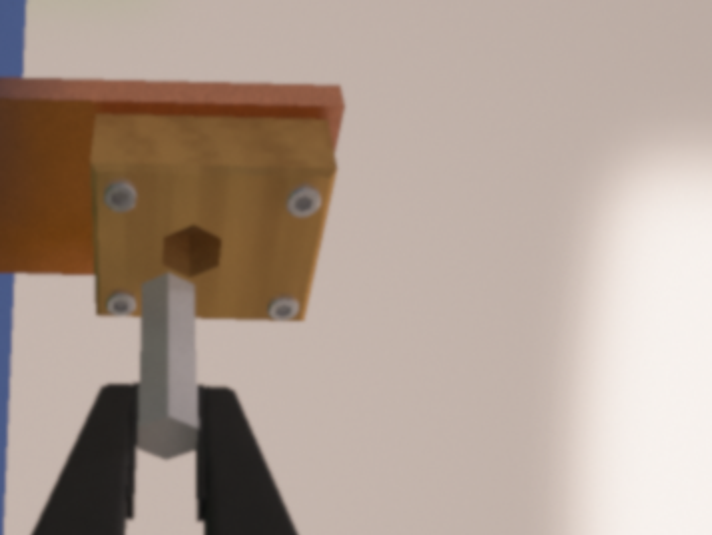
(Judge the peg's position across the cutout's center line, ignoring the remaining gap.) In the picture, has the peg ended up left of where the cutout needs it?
Yes

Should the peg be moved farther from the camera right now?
No

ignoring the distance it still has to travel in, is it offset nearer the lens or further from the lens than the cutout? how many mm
further from the lens, 1.0 mm

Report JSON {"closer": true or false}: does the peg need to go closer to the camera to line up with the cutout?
{"closer": true}
